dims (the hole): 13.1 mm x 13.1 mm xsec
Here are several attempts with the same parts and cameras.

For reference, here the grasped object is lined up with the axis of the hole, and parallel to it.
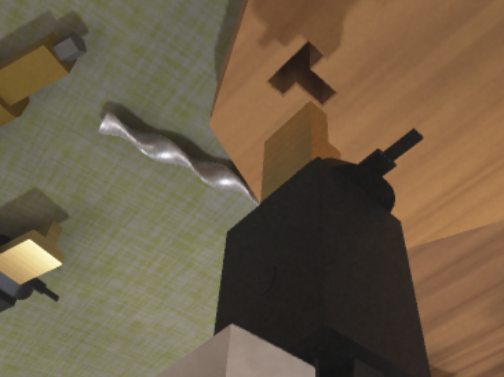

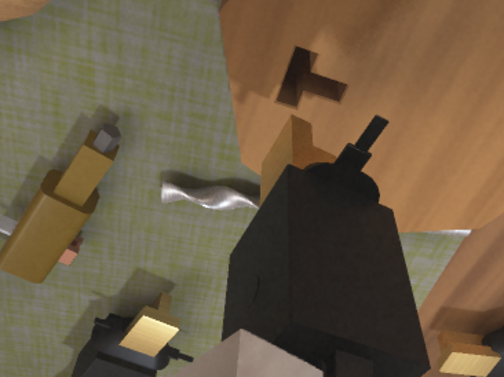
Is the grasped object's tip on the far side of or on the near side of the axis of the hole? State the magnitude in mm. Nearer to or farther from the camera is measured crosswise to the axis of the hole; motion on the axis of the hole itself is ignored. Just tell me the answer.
6 mm to the far side
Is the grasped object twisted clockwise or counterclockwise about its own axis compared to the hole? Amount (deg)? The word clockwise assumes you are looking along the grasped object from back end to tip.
9° clockwise
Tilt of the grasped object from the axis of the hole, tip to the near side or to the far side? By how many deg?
2° to the far side
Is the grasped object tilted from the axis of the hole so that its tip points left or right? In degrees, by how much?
1° left
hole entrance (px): [314, 84]
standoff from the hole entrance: 16 mm

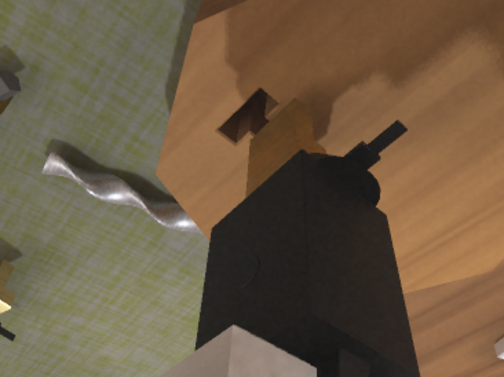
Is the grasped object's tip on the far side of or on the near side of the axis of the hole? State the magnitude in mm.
1 mm to the near side
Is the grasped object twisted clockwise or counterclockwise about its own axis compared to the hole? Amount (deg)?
0°
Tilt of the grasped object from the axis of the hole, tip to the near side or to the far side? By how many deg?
3° to the far side
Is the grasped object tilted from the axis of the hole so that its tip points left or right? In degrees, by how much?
2° left
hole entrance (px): [263, 130]
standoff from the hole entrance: 3 mm
